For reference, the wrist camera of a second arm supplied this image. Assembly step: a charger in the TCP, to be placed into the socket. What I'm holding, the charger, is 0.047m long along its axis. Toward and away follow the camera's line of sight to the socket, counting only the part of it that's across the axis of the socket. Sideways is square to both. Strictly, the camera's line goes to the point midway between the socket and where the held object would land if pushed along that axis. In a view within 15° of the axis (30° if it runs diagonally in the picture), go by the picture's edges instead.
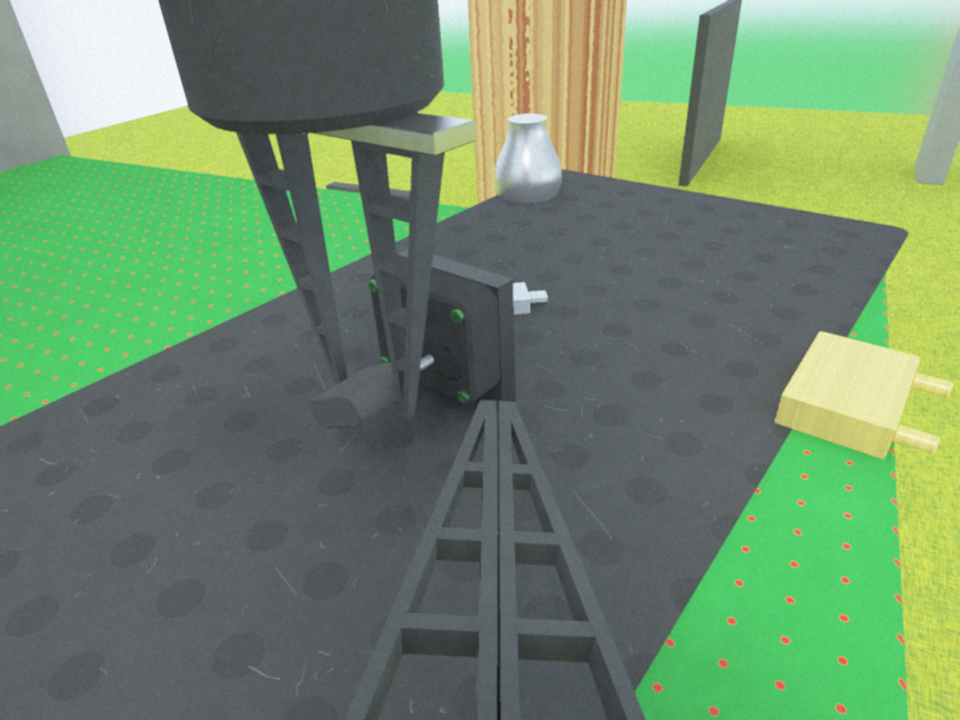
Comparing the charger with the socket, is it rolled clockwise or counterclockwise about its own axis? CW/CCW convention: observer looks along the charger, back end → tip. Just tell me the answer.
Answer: Counterclockwise
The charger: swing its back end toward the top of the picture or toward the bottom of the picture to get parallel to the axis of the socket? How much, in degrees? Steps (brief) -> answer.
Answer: Tip at [418, 361]
30 mm back along its center line: [366, 392]
If it were straight, that would be at [368, 393]
The difference has a component of 1.7 px toward the top of the picture
At about 2.42 px/mm, that's 1.7 / 2.42 = 0.7 mm
Its back end leans asin(0.7 / 30) = 1° that way, so its tip points toward the bottom of the picture
=> 1° down
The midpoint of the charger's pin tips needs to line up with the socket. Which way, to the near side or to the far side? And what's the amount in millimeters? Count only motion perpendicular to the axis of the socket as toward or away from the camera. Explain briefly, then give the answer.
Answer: Tip at [418, 361], socket at [430, 344]
Gap along the axis ≈ 8.0 mm
Pushed straight in, it lands at [430, 353]
Its miss has a component of 4.4 px to the far side
Scale that way ≈ 1.33 px/mm
Offset = 4.4 / 1.33 = 3.3 mm
=> 3.3 mm to the near side
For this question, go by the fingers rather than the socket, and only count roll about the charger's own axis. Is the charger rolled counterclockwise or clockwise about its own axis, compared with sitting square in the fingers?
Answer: Counterclockwise
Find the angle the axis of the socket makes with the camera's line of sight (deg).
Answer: 53
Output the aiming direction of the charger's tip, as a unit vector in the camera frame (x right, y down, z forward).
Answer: [0.65, -0.44, 0.62]
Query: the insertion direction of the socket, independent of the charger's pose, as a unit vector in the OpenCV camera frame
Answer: [0.63, -0.45, 0.64]
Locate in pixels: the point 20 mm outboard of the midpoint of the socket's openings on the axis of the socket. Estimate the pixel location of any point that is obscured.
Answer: [398, 364]
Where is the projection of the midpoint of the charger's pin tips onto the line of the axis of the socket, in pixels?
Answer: [417, 351]
